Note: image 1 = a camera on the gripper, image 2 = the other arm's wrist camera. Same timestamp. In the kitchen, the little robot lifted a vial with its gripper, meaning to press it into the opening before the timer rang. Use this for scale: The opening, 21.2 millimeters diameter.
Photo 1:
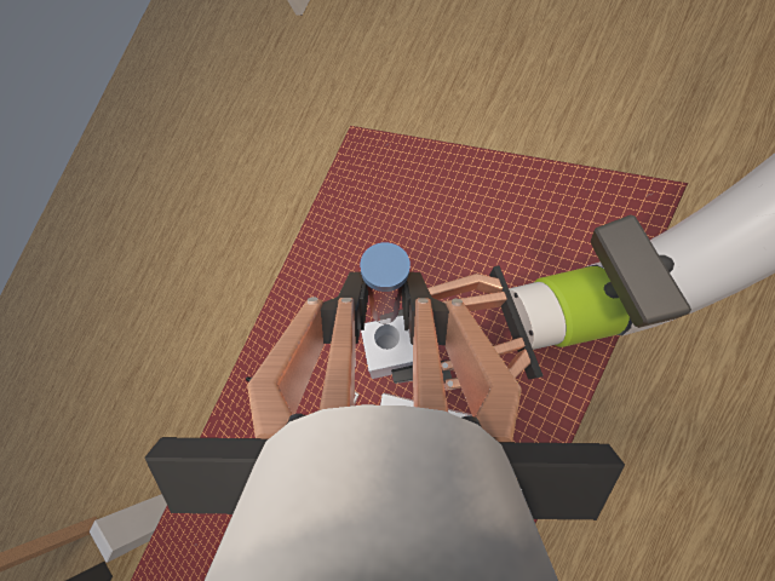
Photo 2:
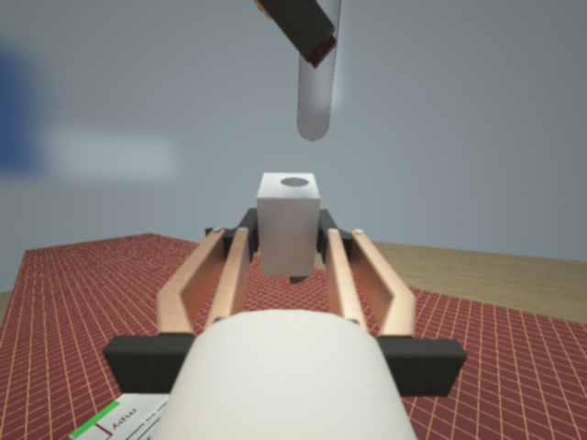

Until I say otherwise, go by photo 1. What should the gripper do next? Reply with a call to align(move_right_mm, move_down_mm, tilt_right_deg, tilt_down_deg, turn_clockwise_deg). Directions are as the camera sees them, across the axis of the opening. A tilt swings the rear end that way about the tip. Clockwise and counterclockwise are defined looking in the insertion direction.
align(1.9, 10.4, 0, 0, 0)
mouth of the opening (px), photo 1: [386, 336]
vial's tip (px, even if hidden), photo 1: [384, 314]
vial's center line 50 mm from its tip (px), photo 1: [384, 288]
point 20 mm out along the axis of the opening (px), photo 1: [387, 330]
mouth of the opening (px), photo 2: [294, 181]
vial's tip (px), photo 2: [312, 140]
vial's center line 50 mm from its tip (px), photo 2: [318, 44]
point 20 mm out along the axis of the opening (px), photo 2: [295, 153]
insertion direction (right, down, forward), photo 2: [-0.02, 0.87, 0.50]
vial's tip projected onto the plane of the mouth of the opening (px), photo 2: [309, 182]
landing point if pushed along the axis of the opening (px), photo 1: [384, 324]
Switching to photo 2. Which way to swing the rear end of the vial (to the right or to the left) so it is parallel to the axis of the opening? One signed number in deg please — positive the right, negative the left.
0
